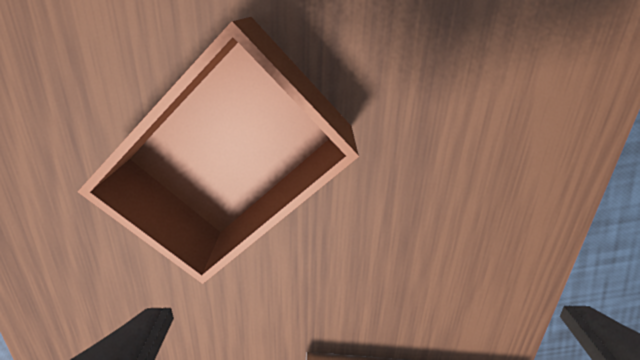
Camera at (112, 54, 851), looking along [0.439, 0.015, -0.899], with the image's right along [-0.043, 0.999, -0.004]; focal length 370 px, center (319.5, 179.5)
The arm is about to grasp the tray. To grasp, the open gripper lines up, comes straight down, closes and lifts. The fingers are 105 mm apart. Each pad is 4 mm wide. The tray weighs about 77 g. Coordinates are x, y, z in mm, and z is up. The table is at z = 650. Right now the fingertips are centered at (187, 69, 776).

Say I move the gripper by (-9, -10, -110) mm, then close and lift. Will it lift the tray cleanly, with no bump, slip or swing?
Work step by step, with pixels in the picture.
Open fingertips: (227, 139) and (426, 138)
Their height above the table: 16 mm
Way in: clear.
The fingers overlap it by 29 mm from their tips.
Width at the pads: 12 mm
Once gripped, the pads press on it about 25° from head-on.
Weight: about 77 g
Center of mass: (228, 152), 63 mm horizontally from the middle of where it's gripped
The pads can hold that.
Answer: Yes

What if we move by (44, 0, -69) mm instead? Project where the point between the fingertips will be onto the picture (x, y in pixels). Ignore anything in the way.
(342, 271)

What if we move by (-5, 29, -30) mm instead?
(441, 236)

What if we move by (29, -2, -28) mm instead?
(343, 311)
